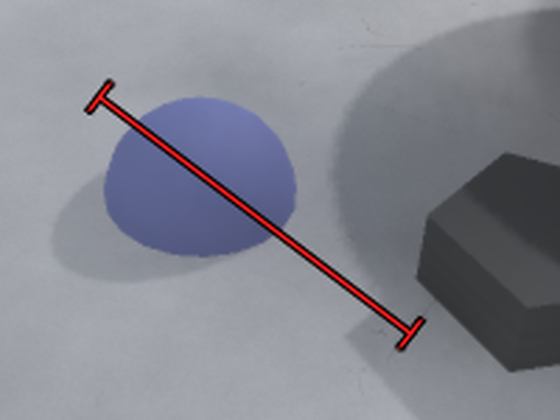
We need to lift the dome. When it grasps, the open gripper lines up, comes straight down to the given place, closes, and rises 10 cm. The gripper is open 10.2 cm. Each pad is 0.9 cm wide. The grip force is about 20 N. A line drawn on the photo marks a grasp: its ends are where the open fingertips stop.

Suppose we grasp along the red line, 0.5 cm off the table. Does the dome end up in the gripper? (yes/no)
yes
